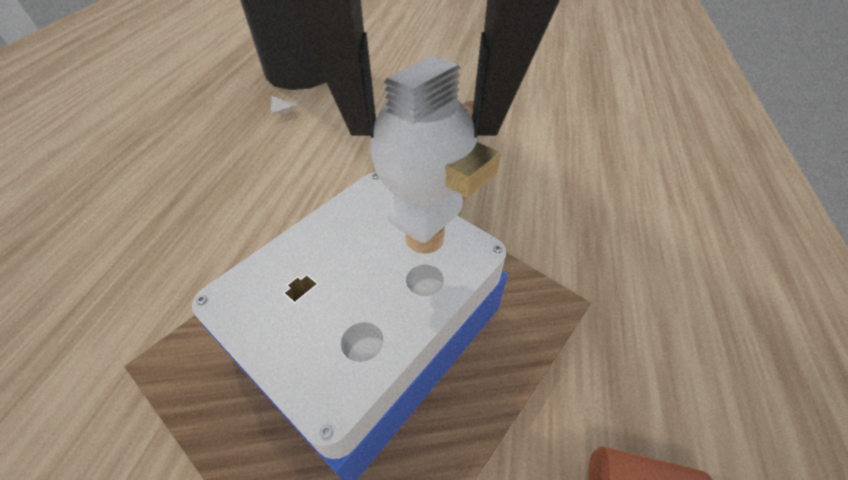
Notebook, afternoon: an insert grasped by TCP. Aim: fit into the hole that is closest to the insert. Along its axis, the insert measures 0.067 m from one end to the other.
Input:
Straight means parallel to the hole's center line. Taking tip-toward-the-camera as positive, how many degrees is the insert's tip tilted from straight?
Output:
3 degrees

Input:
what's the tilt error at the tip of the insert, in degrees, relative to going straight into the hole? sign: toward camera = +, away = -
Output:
+3°

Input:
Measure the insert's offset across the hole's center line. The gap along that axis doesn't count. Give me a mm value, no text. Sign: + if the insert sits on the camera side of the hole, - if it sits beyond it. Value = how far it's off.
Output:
-2

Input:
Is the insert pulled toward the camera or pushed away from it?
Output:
pushed

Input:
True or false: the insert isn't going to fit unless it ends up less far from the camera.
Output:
True
